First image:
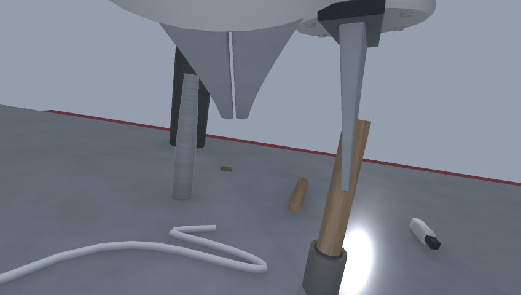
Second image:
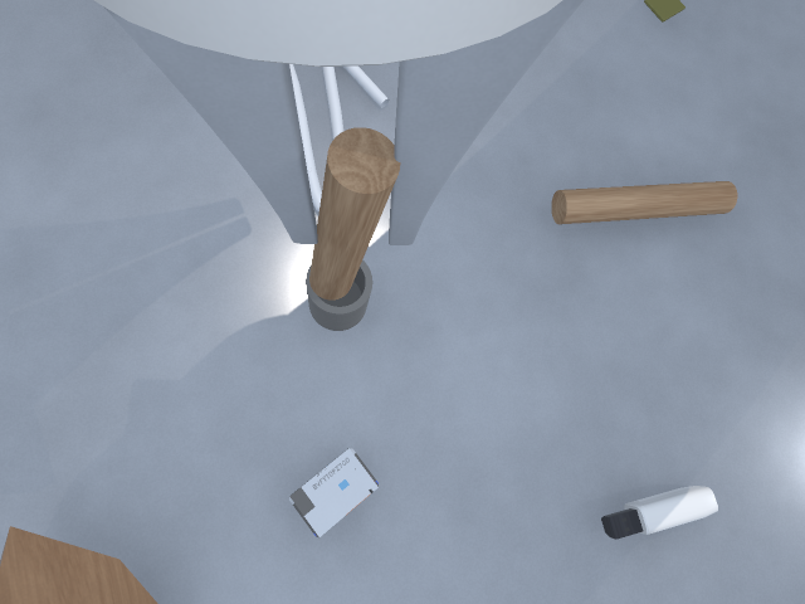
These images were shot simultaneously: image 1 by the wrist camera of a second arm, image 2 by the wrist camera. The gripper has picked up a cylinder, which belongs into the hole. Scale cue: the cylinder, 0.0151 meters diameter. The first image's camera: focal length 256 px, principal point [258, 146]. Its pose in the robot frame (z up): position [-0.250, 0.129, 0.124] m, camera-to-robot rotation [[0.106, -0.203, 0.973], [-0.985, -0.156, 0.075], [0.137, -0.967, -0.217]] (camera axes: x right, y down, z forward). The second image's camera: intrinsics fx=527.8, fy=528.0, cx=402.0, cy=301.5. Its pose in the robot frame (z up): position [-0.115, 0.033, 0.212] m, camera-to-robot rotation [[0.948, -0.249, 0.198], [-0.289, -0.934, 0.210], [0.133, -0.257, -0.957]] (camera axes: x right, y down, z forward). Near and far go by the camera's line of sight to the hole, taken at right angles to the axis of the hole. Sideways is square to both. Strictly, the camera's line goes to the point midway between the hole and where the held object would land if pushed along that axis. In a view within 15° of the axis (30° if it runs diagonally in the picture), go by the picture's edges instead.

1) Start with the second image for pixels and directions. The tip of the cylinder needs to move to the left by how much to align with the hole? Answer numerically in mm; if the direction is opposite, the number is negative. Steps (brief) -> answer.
Bottom at [331, 279], hole at [339, 281]
Gap along the axis ≈ 2.1 mm
Pushed straight in, it lands at [331, 281]
Its miss has a component of 8.5 px to the left
Scale that way ≈ 2.81 px/mm
Offset = 8.5 / 2.81 = 3.0 mm
So: -3.0
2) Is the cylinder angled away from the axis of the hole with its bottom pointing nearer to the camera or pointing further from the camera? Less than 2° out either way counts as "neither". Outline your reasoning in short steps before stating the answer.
If it were straight, the cylinder would be seen about 17° from end-on
It's seen about 18° from end-on
Its rear end leans 18 - 17 = 1° further from the camera, so its bottom points nearer to the camera
So: neither
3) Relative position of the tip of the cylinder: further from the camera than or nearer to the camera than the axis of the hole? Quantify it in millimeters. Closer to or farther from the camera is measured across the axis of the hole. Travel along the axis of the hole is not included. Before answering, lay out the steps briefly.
The second image: bottom at [331, 279], hole at [339, 281]
The first image: bottom at [328, 249], hole at [328, 249]
Let g be the gap along the axis, d the offset away from the second image's camera, and s the offset to the right in the second image
s ≈ -3.0 mm
In the second image it looks 0.5 mm out along the axis: 0.29 g + 0.96 d + 0.03 s = 0.5
In the first image it looks 0.3 mm out along the axis: 0.86 g + 0.01 d + 0.51 s = 0.3
Solving: g = 2.1 mm, d = 0.0 mm
So: 0.0 mm
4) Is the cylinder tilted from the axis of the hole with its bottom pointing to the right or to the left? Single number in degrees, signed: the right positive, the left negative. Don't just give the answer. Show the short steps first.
Bottom at [331, 279]
50 mm back along its center line: [346, 223]
If it were straight, that would be at [331, 223]
The difference has a component of 14.9 px to the right
At about 3.81 px/mm, that's 14.9 / 3.81 = 3.9 mm
Its rear end leans asin(3.9 / 50) = 4° that way, so its bottom points to the left
So: -4
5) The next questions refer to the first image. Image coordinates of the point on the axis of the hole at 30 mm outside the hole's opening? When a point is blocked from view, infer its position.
[337, 207]
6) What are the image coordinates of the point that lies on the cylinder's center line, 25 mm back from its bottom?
[336, 212]
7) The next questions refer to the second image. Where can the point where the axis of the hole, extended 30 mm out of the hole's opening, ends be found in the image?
[341, 252]
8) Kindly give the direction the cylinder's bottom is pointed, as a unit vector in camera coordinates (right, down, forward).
[-0.21, 0.25, 0.94]
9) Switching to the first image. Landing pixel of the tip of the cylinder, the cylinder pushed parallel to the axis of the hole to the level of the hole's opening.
[327, 252]
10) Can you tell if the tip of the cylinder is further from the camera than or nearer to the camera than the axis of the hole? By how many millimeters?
3.0 mm nearer
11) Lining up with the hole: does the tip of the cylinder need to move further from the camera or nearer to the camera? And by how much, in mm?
3.0 mm further
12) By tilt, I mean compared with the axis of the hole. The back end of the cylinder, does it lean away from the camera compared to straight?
Yes
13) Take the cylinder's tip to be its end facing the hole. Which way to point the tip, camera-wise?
Away from the camera.
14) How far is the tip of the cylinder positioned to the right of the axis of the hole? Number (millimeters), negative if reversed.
-0.1
